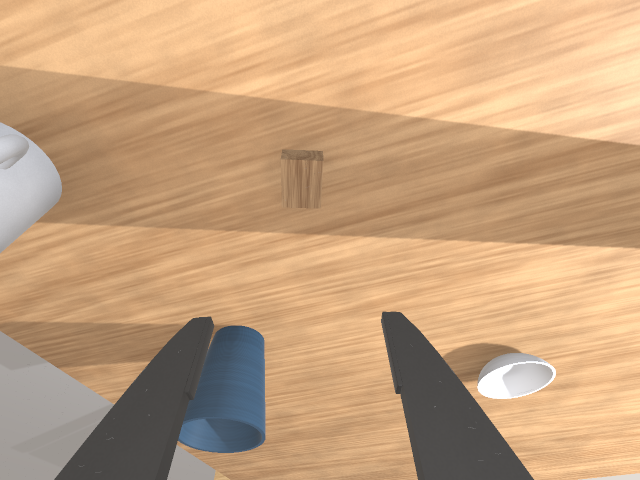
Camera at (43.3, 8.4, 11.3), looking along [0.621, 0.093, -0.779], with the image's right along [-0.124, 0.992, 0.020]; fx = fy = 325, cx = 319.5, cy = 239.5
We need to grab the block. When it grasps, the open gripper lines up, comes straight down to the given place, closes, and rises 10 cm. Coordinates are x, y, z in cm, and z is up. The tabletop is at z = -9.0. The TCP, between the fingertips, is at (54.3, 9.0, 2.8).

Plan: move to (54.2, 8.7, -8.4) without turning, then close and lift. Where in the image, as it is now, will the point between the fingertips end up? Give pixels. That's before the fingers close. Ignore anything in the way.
(298, 183)

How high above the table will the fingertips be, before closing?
0.6 cm

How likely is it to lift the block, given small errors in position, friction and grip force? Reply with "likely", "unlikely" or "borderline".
likely
